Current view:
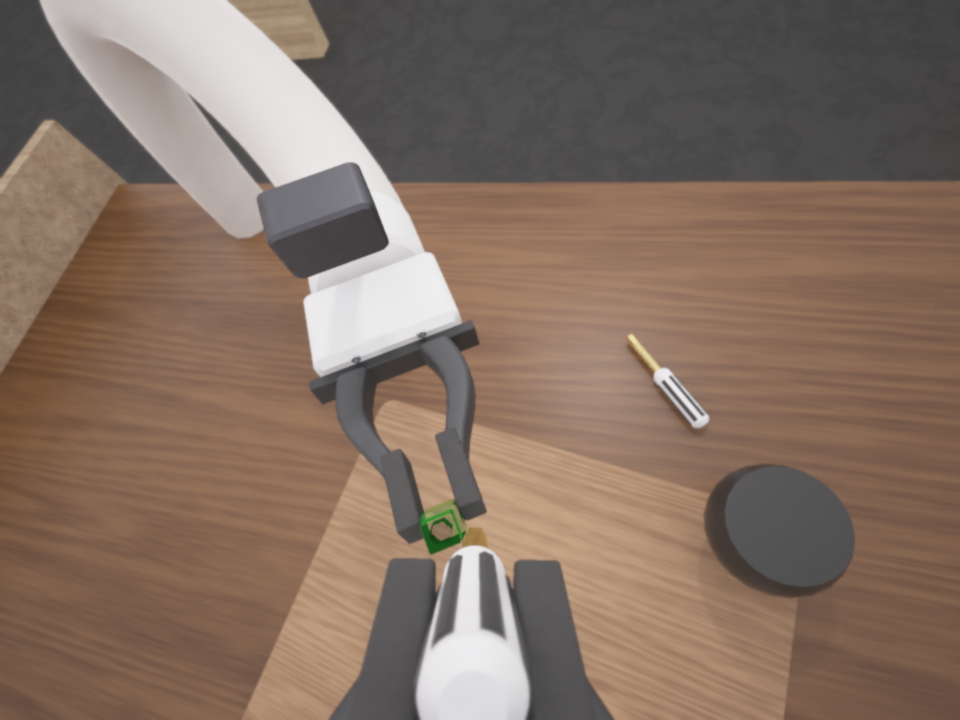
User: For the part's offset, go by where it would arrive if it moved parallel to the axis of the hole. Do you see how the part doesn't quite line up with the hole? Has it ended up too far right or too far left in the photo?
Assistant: It's ended up too far right.

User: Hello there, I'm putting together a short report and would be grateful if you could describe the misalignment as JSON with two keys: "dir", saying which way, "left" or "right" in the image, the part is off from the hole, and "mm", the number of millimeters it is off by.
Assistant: {"dir": "right", "mm": 12.3}

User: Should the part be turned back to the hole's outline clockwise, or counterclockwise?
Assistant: counterclockwise
